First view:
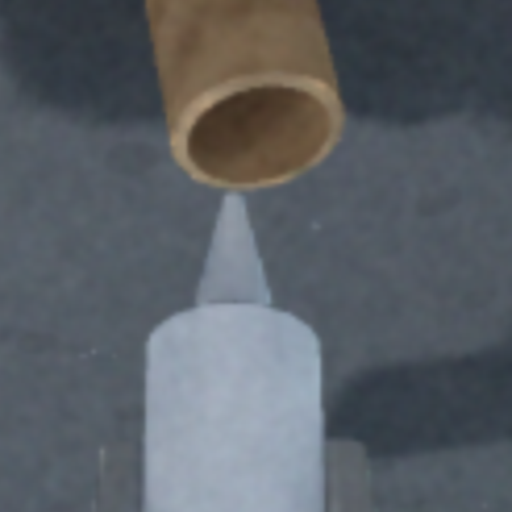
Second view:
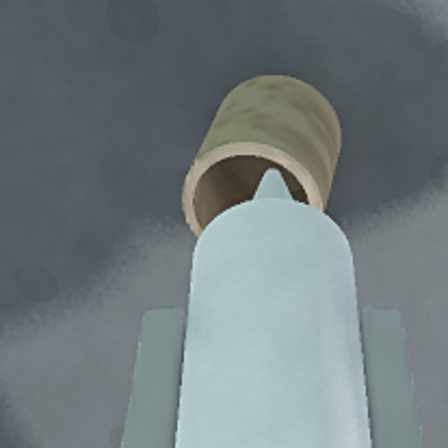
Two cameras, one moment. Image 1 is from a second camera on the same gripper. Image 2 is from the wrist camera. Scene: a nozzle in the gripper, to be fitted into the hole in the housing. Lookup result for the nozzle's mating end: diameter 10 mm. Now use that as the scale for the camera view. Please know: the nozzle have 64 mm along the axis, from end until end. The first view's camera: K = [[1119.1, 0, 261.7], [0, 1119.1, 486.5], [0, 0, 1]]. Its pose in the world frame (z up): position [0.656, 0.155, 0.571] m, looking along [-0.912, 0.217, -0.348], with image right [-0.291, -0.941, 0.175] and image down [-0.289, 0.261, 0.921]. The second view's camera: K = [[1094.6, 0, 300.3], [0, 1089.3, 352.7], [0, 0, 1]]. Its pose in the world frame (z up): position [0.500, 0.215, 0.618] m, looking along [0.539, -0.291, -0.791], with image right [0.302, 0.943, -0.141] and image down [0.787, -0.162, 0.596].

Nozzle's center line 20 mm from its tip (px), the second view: [272, 270]
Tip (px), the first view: [233, 198]
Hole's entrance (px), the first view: [259, 137]
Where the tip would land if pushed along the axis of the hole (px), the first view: [229, 178]
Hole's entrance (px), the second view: [251, 208]
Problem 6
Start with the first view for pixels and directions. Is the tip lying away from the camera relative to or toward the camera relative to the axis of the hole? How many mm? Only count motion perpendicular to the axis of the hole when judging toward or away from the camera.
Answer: Away, 6 mm
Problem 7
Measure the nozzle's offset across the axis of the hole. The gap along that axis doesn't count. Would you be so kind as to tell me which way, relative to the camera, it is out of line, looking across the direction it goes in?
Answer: Away from the camera
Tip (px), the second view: [272, 175]
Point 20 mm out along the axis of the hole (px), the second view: [220, 294]
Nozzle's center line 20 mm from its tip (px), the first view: [233, 357]
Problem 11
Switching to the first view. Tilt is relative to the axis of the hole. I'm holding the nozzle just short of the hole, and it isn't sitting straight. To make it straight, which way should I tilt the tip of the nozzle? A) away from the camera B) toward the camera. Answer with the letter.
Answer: B
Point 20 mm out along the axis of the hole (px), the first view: [294, 302]
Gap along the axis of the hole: 3 mm
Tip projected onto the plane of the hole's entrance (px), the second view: [276, 166]
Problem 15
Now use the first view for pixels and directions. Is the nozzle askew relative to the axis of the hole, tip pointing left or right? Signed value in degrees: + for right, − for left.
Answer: 9
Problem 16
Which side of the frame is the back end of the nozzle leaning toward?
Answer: Left
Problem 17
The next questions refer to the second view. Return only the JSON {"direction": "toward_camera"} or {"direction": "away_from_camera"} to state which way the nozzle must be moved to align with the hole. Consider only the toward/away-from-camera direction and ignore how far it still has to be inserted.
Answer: {"direction": "away_from_camera"}
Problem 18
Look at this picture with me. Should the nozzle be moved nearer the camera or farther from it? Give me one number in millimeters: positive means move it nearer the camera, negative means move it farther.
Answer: -7 mm
